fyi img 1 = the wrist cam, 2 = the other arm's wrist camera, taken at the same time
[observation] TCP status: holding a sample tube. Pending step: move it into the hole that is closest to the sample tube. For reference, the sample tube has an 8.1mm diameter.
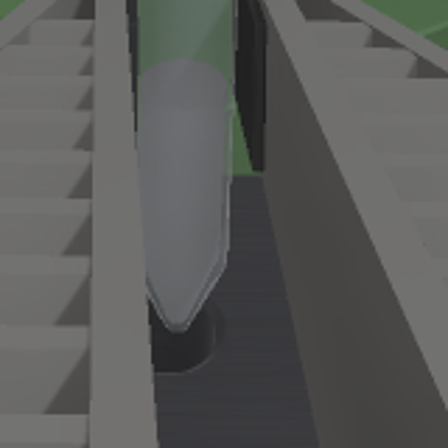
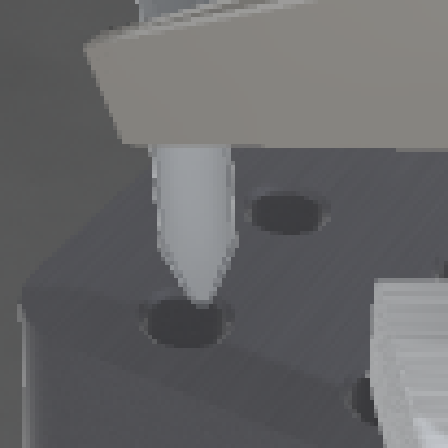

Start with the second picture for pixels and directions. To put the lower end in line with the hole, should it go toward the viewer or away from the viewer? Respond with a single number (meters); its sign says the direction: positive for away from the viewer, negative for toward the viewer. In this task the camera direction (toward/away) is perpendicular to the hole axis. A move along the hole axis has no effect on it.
-0.0002
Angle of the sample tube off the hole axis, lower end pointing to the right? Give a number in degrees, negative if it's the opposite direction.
5
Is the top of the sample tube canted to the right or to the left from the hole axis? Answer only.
Left
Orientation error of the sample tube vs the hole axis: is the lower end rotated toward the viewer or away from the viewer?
Toward
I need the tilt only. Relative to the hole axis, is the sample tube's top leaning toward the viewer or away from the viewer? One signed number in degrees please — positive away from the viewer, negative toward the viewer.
3
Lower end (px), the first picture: (176,324)
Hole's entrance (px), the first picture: (164,326)
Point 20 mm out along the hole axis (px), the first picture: (169,154)
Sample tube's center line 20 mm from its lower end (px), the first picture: (182,132)
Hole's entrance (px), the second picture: (185,316)
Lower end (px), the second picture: (202,302)
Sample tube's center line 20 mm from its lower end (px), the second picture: (189,138)
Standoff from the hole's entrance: 0.0019 m
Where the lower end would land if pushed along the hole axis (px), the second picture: (201,316)
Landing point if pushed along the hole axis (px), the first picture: (176,339)
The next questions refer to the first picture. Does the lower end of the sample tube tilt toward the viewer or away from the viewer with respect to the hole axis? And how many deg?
6° toward
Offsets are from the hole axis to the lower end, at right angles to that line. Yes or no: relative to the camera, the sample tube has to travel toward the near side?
No
